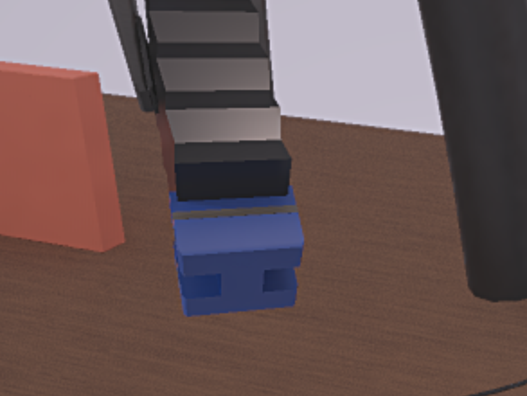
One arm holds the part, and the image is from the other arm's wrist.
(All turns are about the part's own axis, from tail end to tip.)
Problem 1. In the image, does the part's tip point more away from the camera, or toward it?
toward
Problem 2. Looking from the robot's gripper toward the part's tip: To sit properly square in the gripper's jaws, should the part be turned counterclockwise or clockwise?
clockwise
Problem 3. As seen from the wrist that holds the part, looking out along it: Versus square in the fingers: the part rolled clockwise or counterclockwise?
counterclockwise
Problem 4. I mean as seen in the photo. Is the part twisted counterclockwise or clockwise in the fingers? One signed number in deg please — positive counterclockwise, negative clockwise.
-7
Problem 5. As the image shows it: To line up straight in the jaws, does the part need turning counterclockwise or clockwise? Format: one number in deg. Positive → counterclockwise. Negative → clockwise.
7
